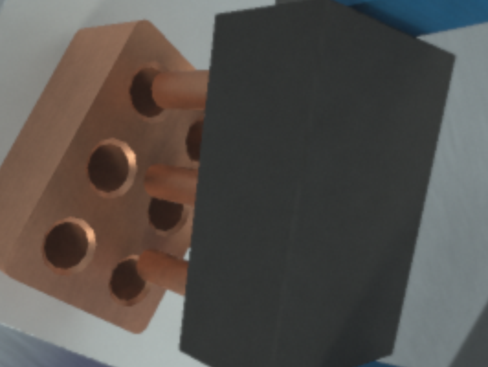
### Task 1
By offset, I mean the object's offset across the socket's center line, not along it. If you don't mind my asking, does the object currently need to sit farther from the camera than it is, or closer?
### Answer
closer

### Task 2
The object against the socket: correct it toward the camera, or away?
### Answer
toward the camera

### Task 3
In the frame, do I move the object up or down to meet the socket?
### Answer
down

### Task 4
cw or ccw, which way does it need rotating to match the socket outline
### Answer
cw

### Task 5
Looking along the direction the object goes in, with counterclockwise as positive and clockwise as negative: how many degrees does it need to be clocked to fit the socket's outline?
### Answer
-28°

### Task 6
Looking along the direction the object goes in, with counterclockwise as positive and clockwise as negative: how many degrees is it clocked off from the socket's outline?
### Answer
28°
